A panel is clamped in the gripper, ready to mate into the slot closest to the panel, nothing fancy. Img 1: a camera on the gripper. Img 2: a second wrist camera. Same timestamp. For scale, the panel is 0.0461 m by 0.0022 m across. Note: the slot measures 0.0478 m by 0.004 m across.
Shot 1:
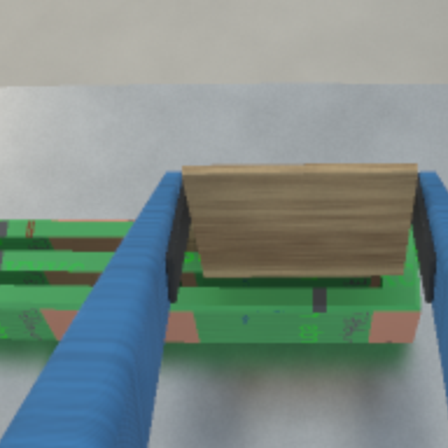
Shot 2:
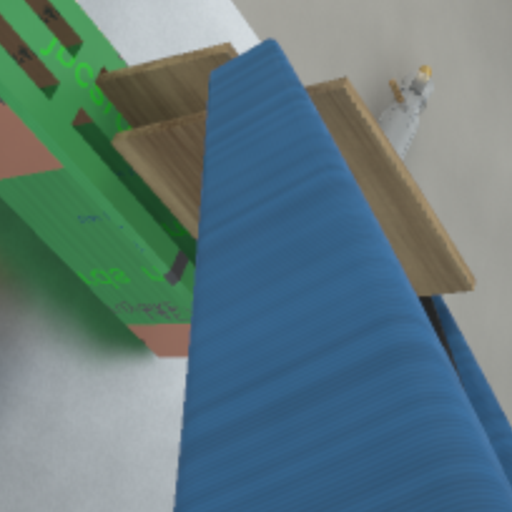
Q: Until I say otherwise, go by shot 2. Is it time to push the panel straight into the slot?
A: Not yet. Swing the panel's rear end 2.3 degrees down in the image, pivoting on its leading end. Shift the panel 3.5 mm up in the image and 4.2 mm towards the camera. Then push it straight in.
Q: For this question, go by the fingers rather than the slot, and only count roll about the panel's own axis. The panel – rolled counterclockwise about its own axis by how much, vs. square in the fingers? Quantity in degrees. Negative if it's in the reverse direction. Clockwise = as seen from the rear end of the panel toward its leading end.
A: 0.0
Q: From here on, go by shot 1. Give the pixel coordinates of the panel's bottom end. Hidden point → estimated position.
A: (303, 272)
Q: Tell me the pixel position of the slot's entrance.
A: (280, 280)
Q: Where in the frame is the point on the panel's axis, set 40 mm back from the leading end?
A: (299, 175)
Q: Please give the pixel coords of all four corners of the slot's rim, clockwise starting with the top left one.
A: (179, 272), (381, 272), (382, 287), (178, 287)
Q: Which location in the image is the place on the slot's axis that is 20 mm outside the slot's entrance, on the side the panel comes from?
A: (278, 239)
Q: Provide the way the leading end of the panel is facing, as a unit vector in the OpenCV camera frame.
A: [0.02, 0.54, 0.84]
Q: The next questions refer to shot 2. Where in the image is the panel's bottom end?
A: (192, 228)
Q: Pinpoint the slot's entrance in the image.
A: (159, 211)
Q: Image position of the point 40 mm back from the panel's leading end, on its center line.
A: (402, 195)
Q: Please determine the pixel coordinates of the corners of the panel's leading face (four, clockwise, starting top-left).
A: (114, 133), (261, 302), (258, 312), (110, 143)
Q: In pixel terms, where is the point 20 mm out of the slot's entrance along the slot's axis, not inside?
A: (256, 199)
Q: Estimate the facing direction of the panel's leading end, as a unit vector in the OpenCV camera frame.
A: [-0.70, 0.13, 0.70]
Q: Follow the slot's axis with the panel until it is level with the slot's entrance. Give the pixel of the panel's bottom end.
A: (177, 230)
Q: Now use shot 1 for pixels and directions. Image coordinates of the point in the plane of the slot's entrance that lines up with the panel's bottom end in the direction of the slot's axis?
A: (303, 278)
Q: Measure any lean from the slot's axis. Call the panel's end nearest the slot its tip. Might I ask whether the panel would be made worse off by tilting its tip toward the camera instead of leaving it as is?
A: Yes
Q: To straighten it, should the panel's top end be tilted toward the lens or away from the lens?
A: Toward the lens, 2.1 degrees.
